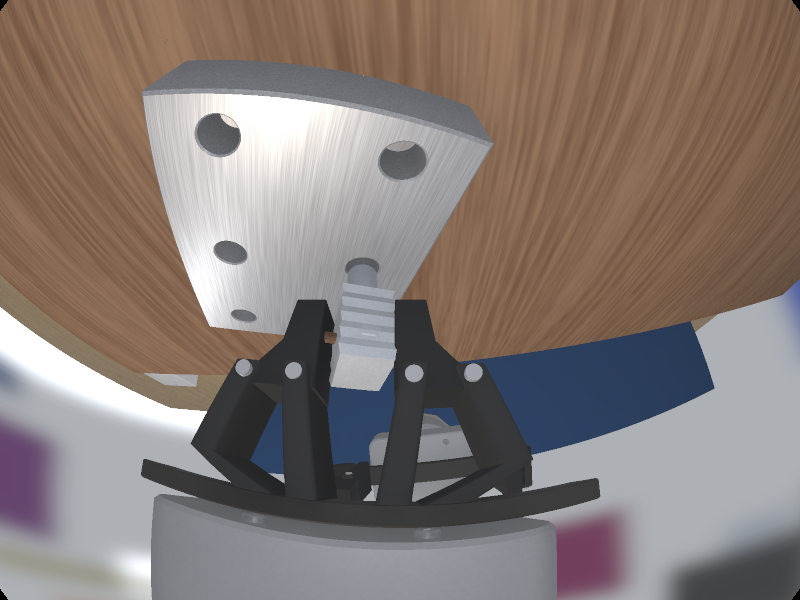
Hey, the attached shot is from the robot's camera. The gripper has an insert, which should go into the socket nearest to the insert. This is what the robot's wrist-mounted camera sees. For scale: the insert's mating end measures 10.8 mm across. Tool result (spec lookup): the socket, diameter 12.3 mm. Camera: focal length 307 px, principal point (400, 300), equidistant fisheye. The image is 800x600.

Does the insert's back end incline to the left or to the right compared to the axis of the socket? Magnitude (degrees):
left, 1 degree

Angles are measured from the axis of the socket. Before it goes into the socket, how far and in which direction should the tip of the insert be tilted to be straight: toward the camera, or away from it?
10° toward the camera
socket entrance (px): (362, 269)
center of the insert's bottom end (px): (362, 274)
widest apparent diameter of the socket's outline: 33 px
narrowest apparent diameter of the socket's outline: 20 px
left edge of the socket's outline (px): (346, 269)
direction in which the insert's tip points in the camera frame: [-0.07, -0.74, 0.66]
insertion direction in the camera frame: [-0.07, -0.85, 0.53]
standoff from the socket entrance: 2 mm
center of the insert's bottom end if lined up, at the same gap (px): (362, 272)
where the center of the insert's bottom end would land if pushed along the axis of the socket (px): (362, 271)
